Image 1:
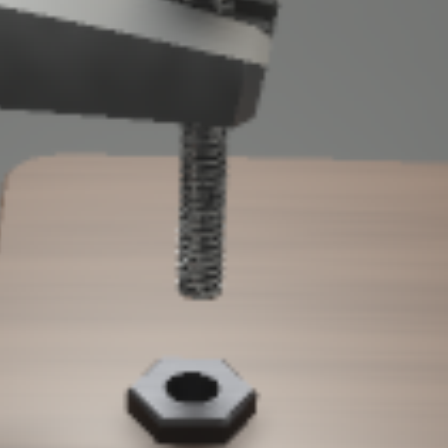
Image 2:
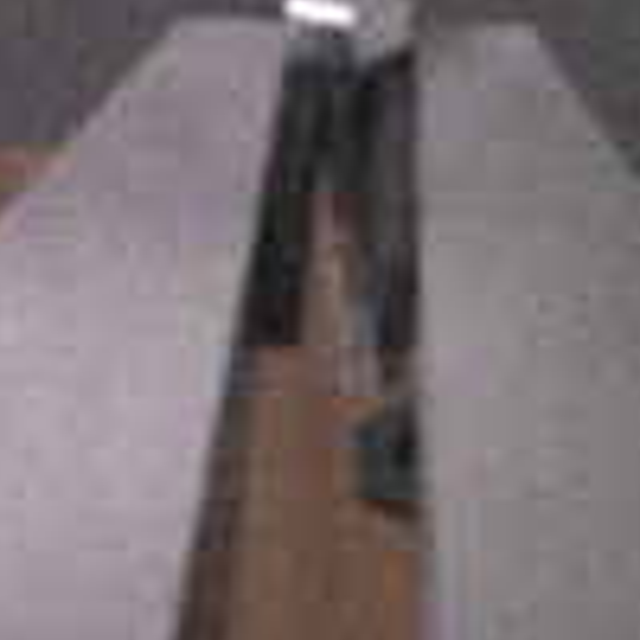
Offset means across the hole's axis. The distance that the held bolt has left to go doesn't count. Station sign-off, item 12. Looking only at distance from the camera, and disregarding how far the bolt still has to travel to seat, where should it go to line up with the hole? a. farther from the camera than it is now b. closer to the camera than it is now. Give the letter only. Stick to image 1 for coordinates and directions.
b

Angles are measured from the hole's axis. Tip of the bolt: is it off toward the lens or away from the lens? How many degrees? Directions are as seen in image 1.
Toward the lens, 4°

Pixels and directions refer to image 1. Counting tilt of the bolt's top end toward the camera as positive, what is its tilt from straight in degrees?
-4°

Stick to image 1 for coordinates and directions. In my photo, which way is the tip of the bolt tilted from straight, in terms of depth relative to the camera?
Toward the camera
